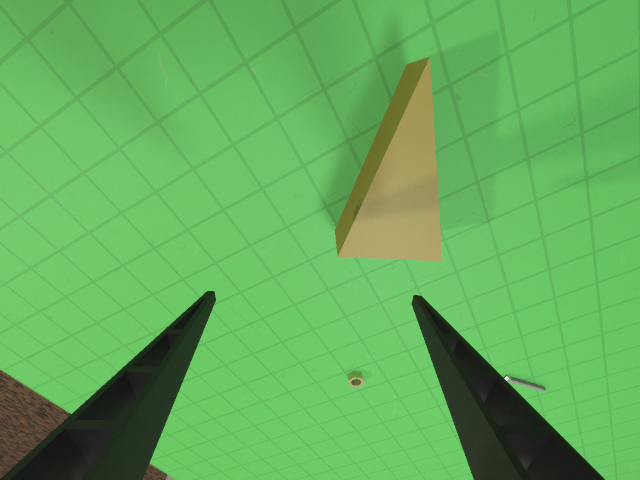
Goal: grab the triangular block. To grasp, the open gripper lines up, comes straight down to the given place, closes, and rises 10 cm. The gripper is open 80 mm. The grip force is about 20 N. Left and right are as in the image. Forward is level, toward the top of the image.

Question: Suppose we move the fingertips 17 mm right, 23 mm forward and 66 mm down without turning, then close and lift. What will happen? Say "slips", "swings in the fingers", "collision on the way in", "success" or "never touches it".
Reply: collision on the way in
